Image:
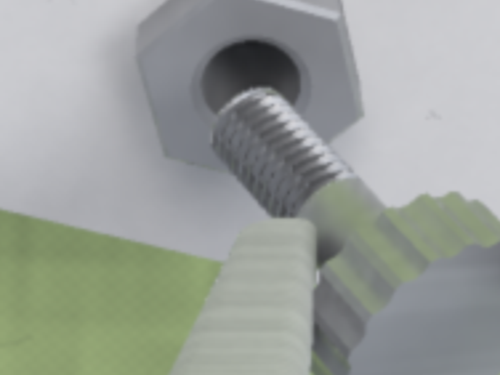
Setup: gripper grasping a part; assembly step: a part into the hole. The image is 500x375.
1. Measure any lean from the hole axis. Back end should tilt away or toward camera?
toward
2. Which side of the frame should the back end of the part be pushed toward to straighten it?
Left
